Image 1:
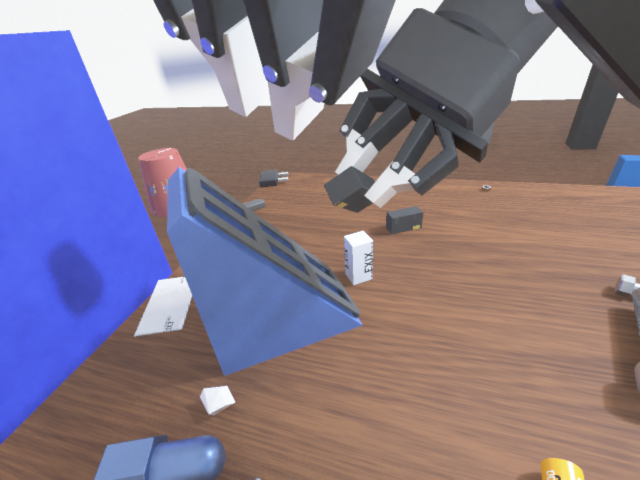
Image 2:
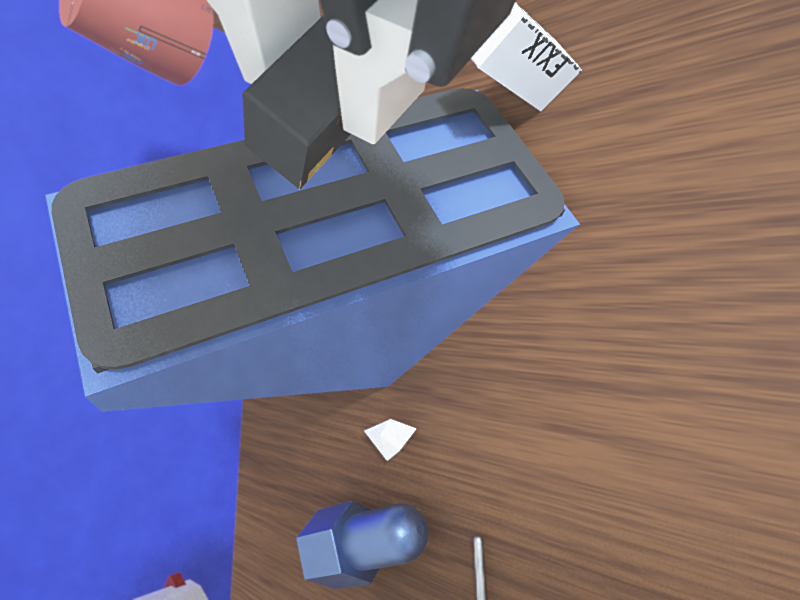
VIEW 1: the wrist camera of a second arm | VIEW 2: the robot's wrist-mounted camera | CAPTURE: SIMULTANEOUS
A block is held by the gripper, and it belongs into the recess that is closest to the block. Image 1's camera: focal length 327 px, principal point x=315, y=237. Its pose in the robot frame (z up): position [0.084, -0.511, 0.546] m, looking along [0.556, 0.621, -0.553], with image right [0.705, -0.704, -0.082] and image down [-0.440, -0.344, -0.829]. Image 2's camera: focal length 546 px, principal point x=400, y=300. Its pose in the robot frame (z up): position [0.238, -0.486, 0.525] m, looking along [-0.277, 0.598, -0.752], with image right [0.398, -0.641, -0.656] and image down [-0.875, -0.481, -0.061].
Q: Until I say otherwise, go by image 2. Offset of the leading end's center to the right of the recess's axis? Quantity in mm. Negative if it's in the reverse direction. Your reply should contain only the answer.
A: -4.0
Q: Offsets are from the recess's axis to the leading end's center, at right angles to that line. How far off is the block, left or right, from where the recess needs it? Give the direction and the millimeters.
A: 4.0 mm left
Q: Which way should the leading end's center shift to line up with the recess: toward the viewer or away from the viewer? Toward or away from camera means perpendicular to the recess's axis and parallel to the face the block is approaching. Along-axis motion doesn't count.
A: Away
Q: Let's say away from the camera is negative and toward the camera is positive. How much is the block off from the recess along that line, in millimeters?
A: +8.2 mm
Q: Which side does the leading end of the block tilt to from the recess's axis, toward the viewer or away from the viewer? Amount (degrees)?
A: 20° away
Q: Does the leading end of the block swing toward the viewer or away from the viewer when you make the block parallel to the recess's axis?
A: Toward
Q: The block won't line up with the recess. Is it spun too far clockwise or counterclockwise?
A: It's spun 31° too far counterclockwise.
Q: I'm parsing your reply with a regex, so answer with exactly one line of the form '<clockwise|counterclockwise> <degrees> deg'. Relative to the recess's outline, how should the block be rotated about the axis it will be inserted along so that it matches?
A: clockwise 31 deg
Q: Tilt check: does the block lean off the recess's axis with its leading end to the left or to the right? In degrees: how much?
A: 8° left
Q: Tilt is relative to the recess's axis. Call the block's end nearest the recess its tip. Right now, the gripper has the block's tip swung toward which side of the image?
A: Left
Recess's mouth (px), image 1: x=289, y=258
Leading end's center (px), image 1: x=341, y=200
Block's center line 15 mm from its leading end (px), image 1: x=358, y=188
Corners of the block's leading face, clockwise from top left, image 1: x=323, y=186, x=347, y=195, x=356, y=212, x=333, y=205
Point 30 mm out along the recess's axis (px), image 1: x=316, y=229
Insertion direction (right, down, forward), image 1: [-0.68, 0.71, 0.14]
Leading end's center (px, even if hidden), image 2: x=324, y=113
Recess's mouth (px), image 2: x=341, y=233
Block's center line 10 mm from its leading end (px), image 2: x=330, y=90
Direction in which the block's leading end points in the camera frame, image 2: [-0.25, 0.19, 0.95]
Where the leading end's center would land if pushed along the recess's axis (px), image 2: x=329, y=253
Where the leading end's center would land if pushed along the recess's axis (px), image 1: x=285, y=258
